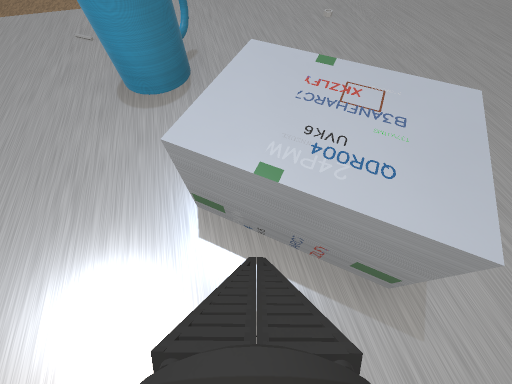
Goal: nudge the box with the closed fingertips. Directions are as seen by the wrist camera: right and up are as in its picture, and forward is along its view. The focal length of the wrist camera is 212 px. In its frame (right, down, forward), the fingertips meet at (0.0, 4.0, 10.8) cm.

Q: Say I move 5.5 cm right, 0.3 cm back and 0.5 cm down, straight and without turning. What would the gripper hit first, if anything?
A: Nothing

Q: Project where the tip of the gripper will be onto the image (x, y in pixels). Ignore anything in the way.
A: (368, 284)

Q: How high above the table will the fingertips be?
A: 4.8 cm

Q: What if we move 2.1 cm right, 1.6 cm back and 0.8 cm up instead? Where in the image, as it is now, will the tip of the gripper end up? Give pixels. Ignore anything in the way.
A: (305, 265)

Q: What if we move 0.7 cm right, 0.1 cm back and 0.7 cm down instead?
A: (271, 286)
